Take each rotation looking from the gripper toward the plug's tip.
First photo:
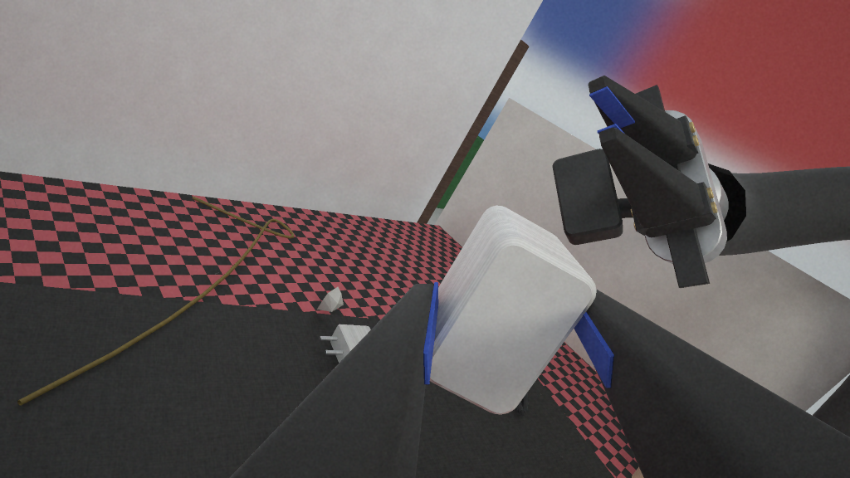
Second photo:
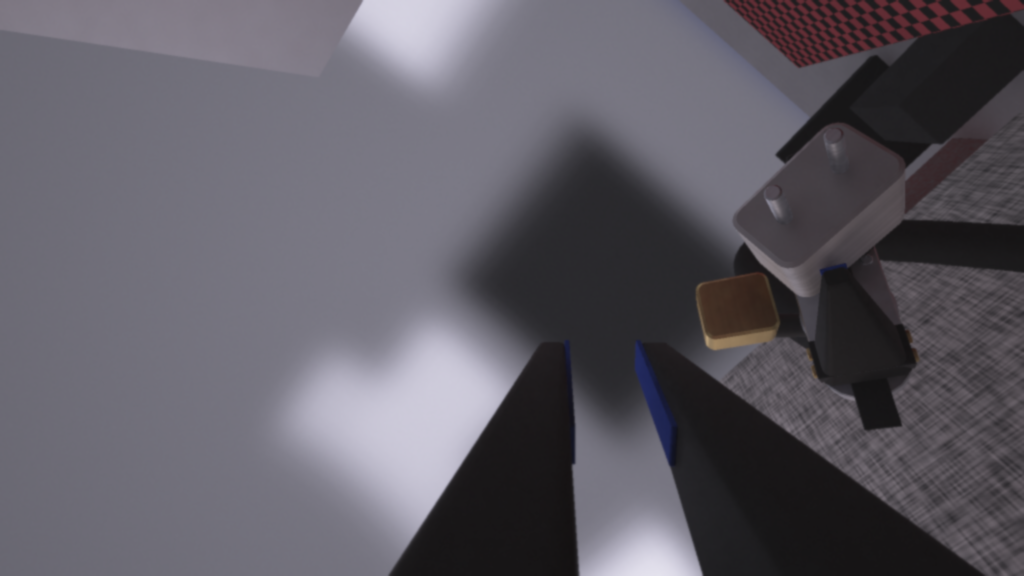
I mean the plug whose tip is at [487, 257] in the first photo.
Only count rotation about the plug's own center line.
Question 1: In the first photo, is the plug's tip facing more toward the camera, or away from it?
Away
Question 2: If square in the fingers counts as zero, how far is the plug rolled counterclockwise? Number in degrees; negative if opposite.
-30
